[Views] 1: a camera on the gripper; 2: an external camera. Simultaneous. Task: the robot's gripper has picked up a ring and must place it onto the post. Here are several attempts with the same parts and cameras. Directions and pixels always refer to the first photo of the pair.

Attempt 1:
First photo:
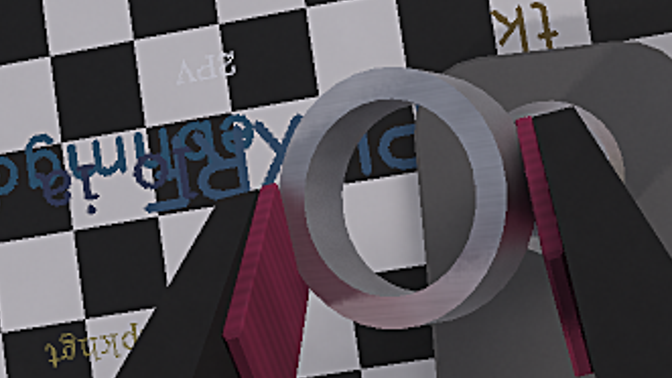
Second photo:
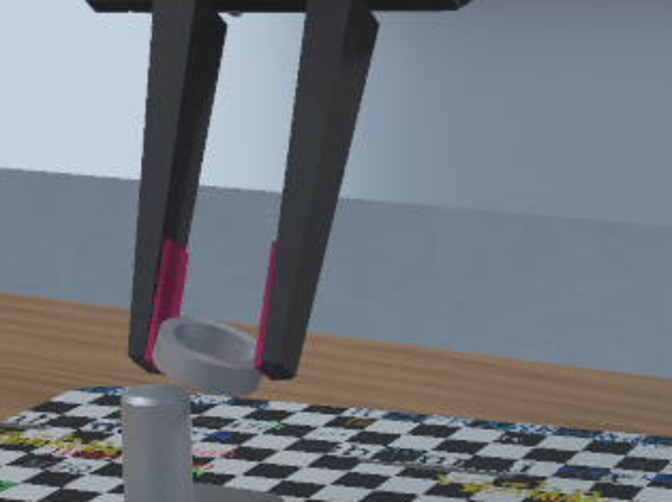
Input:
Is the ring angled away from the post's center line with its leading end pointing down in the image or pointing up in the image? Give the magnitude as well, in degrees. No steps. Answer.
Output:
3° up
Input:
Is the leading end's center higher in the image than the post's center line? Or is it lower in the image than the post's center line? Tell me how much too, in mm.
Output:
3.3 mm lower
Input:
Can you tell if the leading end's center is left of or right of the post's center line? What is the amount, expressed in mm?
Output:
15.6 mm left
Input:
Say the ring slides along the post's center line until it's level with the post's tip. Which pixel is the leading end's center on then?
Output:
x=429, y=201

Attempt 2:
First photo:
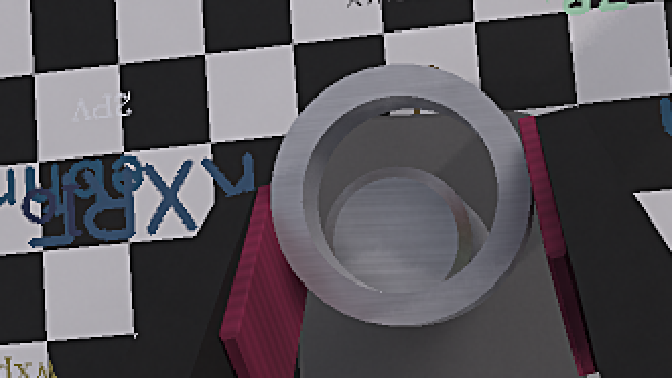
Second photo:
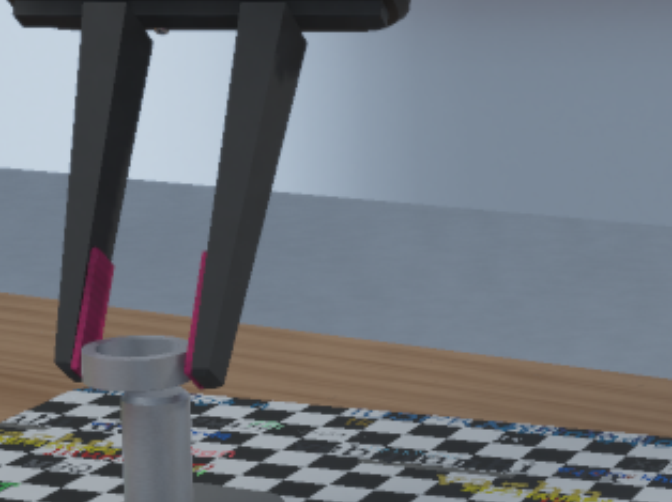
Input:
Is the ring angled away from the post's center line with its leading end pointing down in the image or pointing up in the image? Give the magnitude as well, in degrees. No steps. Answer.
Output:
0°
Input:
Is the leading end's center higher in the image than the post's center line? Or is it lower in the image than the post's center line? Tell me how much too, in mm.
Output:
4.6 mm higher
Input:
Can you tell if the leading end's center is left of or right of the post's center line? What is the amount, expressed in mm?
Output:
2.6 mm right
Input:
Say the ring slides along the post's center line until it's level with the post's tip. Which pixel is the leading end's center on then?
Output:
x=414, y=204

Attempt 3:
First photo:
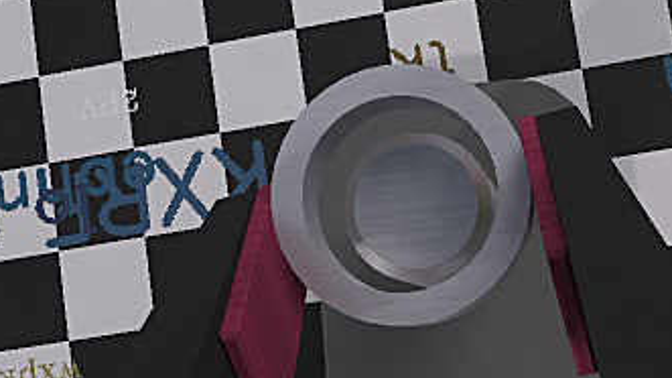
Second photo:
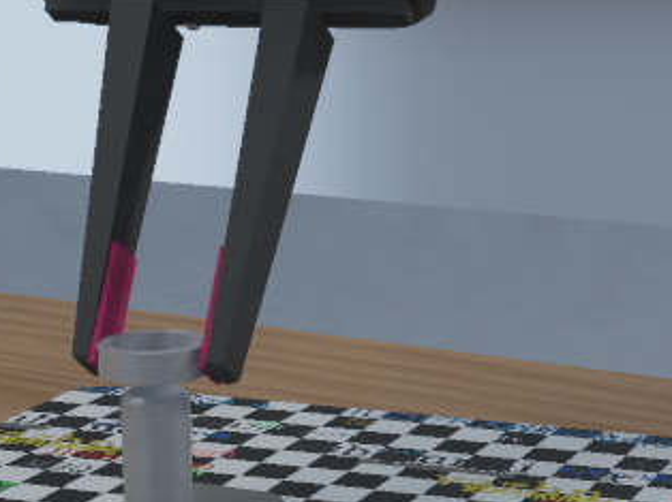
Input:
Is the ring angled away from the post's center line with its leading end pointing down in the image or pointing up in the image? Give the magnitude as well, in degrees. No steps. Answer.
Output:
0°
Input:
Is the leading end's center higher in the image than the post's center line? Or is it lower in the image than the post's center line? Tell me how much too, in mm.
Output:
0.0 mm
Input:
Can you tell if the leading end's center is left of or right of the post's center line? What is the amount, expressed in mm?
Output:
0.0 mm
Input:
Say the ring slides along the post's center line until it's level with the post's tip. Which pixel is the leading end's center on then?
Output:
x=415, y=205

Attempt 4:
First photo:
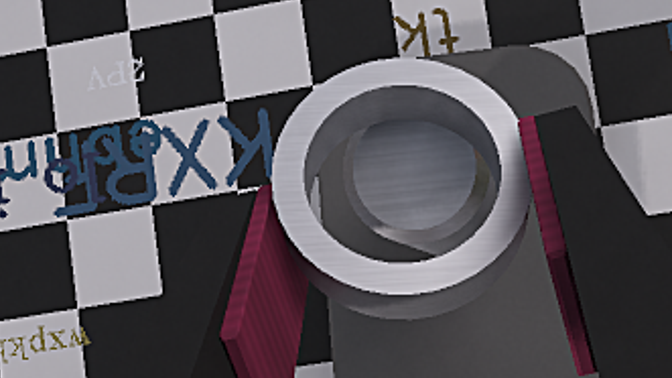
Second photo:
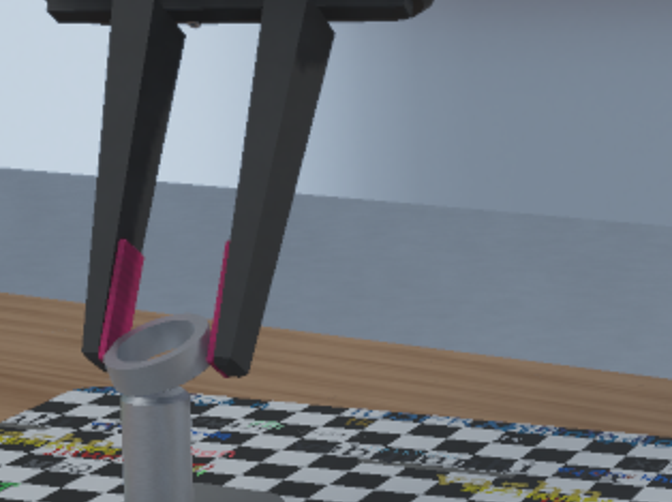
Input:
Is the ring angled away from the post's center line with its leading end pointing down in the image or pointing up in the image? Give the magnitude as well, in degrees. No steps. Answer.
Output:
19° down
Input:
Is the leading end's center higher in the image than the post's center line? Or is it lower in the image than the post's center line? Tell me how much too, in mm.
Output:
5.1 mm lower
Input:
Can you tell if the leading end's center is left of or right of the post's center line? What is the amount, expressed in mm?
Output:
0.4 mm left
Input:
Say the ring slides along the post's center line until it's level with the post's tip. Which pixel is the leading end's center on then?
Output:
x=411, y=206

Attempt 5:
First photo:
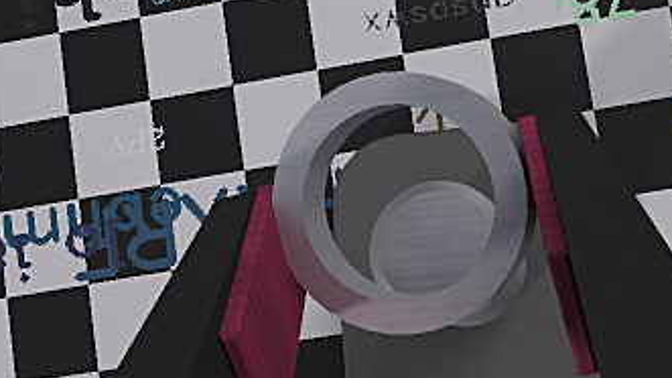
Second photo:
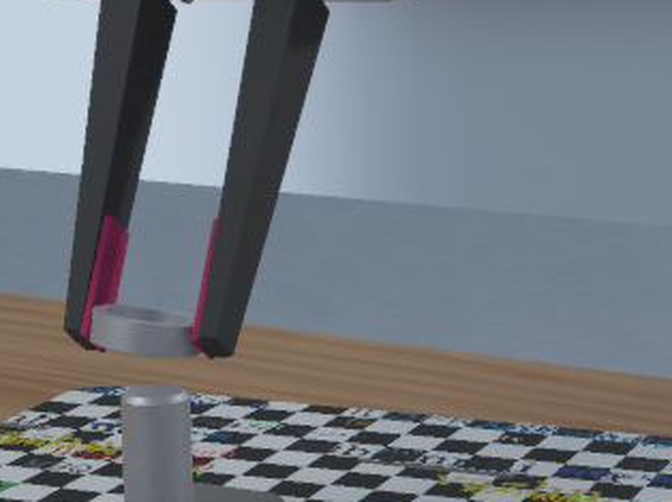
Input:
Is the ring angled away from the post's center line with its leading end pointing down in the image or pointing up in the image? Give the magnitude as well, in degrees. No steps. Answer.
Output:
8° up
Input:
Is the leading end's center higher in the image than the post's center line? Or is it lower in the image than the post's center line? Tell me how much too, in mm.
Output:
5.5 mm higher
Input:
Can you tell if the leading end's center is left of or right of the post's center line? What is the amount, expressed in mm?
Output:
1.3 mm left
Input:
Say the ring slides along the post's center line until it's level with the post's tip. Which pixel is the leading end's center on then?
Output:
x=428, y=211
